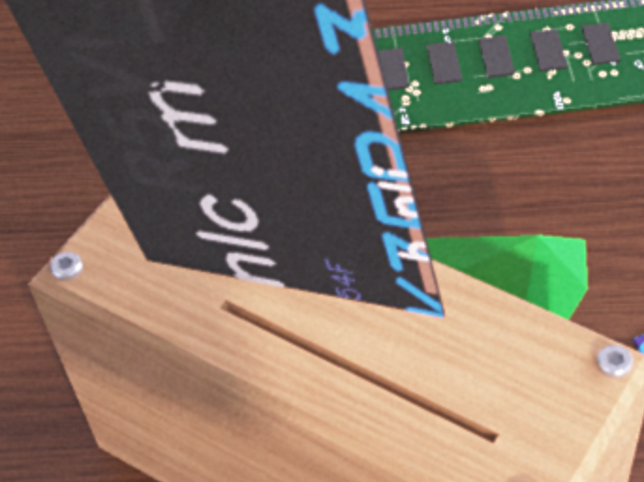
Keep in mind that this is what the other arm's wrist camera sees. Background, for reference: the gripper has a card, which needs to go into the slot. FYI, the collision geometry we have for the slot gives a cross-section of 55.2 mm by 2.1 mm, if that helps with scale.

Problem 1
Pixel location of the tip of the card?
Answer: x=289, y=286
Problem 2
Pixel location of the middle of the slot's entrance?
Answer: x=353, y=368
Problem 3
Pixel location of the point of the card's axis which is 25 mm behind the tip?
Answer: x=249, y=189
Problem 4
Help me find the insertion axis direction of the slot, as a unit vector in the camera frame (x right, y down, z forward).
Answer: [0.07, 0.58, 0.81]
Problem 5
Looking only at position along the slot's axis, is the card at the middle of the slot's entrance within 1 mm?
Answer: No
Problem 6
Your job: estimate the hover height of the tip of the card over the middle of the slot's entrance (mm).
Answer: 16 mm
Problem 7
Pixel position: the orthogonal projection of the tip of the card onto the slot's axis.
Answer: x=347, y=313
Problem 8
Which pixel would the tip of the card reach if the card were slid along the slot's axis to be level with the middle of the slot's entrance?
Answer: x=298, y=342
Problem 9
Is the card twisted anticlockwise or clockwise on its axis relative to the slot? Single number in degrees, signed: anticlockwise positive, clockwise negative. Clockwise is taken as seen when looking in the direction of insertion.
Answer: 11
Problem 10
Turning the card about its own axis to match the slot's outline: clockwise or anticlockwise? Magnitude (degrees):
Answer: Clockwise, 11 deg
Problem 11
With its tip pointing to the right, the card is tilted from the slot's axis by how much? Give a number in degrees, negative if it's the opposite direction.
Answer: 8
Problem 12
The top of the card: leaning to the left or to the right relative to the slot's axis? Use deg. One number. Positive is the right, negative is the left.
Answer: -8
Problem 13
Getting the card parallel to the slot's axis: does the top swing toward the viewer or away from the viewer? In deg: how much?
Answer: Toward, 1 deg
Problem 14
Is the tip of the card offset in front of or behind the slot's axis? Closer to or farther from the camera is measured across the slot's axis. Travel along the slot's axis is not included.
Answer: Behind
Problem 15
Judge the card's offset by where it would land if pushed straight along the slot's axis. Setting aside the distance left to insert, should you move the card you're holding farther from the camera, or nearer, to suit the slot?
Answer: Nearer
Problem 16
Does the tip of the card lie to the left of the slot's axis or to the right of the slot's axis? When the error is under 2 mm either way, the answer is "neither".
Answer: Left
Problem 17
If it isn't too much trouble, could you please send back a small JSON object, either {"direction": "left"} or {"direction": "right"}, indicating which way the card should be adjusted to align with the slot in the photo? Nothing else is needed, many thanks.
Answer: {"direction": "right"}
